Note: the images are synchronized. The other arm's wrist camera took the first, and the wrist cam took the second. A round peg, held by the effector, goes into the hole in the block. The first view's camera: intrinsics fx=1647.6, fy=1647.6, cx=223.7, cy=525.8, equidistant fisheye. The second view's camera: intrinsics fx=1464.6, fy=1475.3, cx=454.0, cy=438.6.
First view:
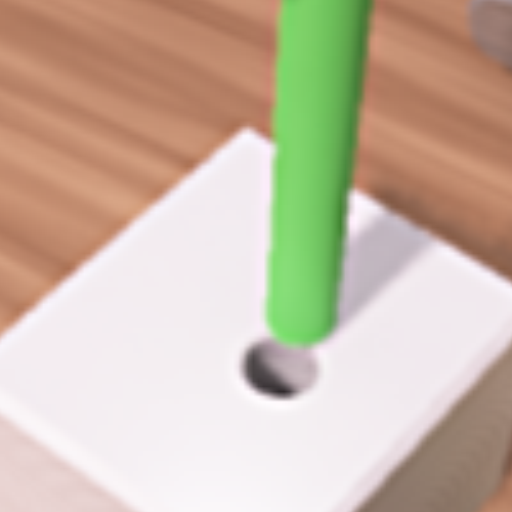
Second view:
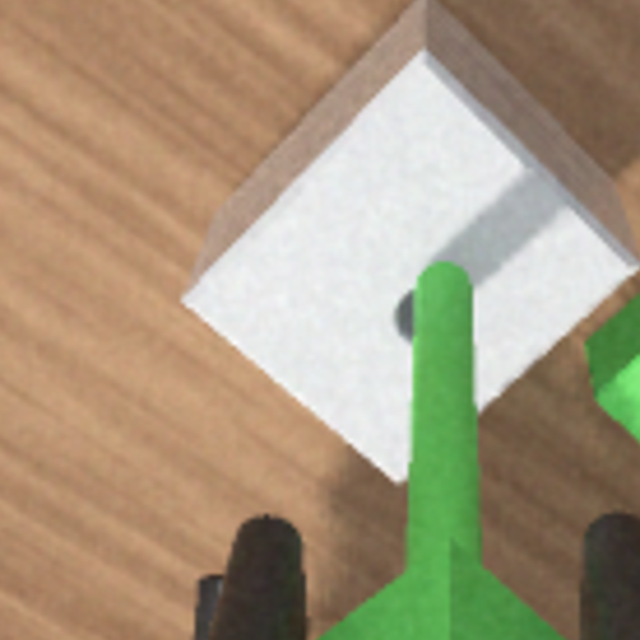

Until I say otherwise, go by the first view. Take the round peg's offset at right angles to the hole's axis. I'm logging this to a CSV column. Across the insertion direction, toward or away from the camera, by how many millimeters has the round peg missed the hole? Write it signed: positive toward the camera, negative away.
-4.3
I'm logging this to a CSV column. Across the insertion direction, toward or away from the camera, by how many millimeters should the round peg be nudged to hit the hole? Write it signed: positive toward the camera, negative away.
4.3
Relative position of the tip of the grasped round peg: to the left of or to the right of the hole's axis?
Right
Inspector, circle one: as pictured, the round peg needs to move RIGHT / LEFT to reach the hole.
Left
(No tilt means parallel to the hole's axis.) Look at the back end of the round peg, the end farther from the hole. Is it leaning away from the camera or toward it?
Toward it
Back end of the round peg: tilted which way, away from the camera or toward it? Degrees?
Toward the camera, 3°
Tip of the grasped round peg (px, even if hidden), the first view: (300,322)
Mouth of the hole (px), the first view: (281,363)
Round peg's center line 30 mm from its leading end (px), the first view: (321,64)
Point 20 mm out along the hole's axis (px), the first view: (292,192)
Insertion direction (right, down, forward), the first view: [-0.01, 0.54, 0.84]
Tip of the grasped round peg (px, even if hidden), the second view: (443,284)
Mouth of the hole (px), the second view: (425,317)
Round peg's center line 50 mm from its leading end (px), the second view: (444,564)
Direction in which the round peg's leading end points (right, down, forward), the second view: [-0.01, -0.52, 0.85]
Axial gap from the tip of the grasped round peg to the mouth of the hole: 0.3 mm
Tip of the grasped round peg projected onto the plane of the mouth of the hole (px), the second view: (443,283)
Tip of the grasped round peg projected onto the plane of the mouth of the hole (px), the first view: (300,324)
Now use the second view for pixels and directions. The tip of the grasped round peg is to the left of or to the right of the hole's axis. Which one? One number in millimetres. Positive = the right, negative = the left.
+1.9
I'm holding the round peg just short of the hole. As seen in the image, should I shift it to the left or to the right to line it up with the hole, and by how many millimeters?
To the left, 1.9 mm
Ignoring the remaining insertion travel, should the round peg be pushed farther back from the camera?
Yes.
